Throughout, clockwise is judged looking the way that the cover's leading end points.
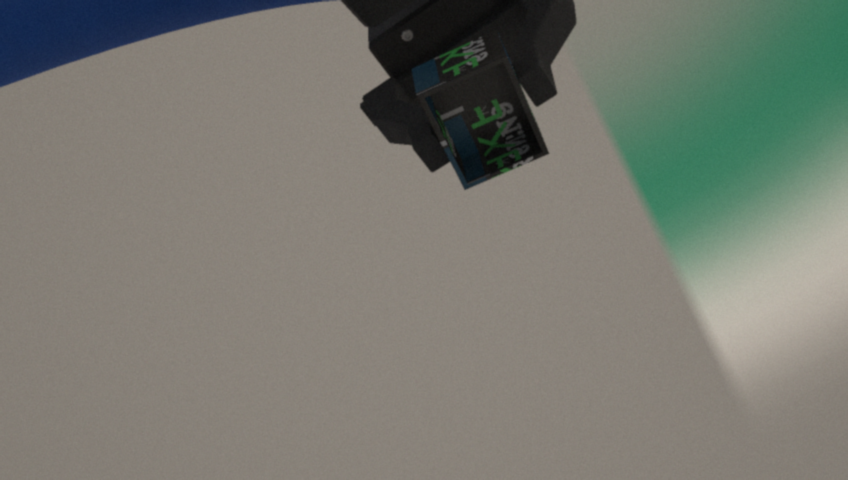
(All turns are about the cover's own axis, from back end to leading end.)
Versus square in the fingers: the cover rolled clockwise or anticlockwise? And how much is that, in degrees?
anticlockwise, 9.7°

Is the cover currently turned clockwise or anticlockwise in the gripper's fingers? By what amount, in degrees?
anticlockwise, 9.7°

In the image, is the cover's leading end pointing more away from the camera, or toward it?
toward
